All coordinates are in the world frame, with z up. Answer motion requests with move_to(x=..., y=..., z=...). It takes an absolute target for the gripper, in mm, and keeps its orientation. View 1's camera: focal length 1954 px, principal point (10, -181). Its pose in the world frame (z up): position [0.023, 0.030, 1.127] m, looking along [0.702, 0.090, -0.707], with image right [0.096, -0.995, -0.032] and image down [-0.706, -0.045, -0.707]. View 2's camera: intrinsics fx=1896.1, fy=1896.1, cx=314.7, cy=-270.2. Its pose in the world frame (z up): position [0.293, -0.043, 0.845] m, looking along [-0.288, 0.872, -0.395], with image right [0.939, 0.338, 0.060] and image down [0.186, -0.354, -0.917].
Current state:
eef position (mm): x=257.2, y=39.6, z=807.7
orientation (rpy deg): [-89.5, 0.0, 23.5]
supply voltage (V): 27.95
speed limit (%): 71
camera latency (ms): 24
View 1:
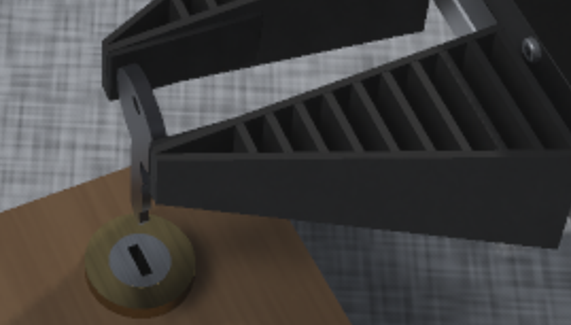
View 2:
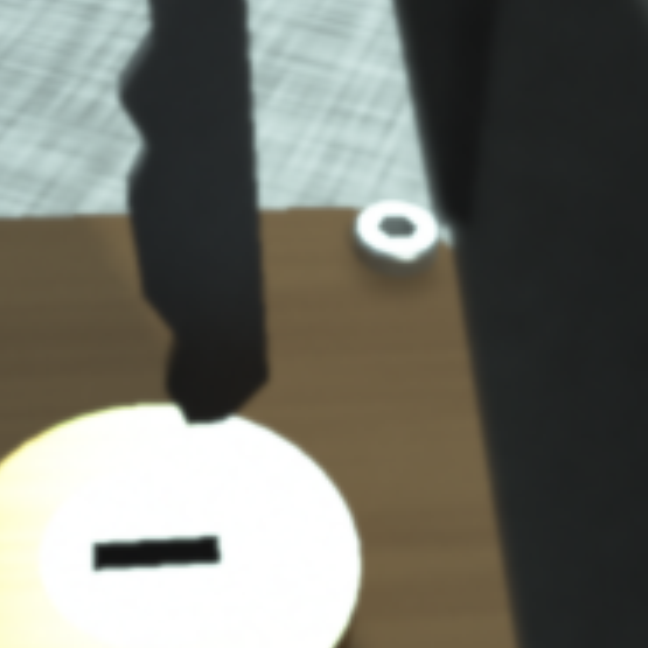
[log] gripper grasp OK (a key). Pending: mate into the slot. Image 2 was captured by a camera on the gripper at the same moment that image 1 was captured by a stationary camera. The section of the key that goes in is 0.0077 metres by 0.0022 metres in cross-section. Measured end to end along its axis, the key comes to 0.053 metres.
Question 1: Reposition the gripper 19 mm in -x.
move_to(x=238.2, y=39.6, z=807.7)
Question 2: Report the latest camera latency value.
24 ms
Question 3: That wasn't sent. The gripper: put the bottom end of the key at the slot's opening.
move_to(x=254.5, y=39.5, z=795.8)
